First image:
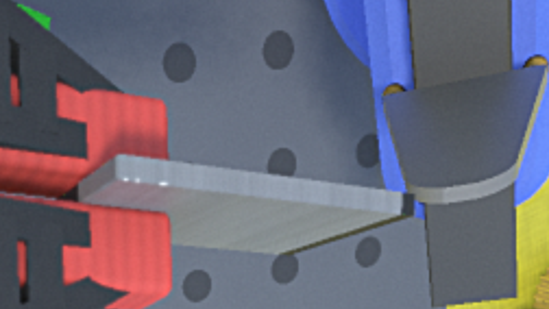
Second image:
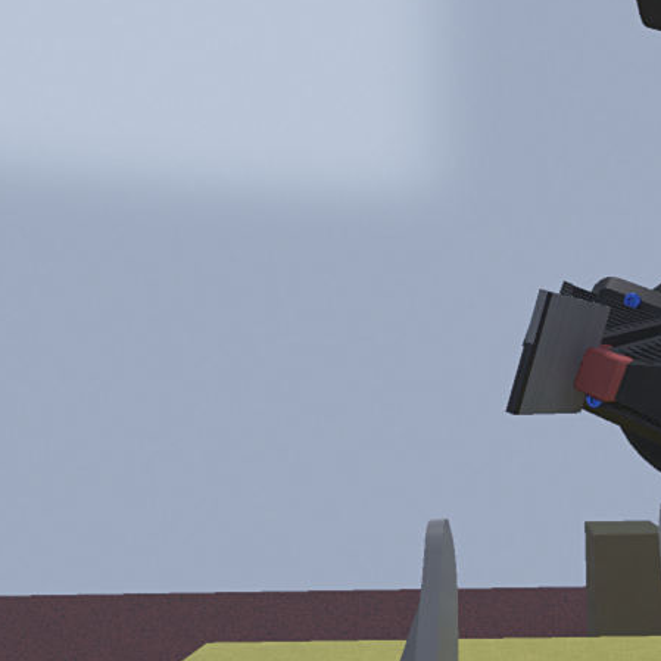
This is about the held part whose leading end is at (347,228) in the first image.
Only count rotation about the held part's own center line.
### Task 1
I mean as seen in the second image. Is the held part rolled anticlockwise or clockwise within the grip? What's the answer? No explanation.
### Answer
Anticlockwise
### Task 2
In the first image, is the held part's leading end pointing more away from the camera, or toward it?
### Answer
Away
